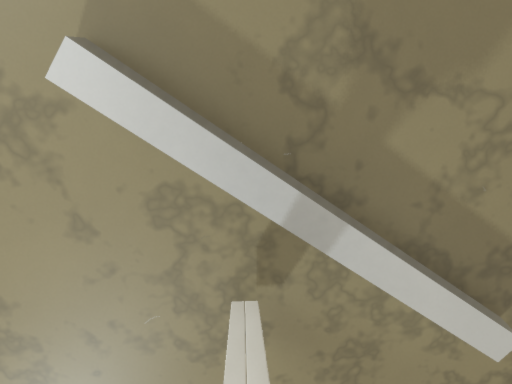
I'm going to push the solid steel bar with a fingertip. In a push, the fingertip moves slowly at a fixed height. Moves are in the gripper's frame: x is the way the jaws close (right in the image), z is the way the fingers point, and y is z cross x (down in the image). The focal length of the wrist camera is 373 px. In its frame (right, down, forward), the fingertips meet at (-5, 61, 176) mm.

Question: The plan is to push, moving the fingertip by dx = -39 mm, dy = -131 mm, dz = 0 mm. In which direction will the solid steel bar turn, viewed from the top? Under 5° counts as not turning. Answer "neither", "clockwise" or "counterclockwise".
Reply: clockwise

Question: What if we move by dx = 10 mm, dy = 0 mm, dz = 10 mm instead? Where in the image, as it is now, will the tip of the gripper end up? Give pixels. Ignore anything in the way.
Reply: (265, 307)
